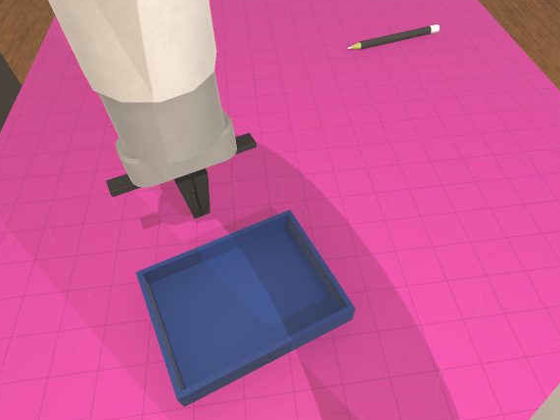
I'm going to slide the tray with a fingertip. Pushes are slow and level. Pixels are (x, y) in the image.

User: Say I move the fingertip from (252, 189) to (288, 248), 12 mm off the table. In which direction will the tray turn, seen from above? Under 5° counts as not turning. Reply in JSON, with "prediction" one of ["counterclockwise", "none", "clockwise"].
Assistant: {"prediction": "clockwise"}
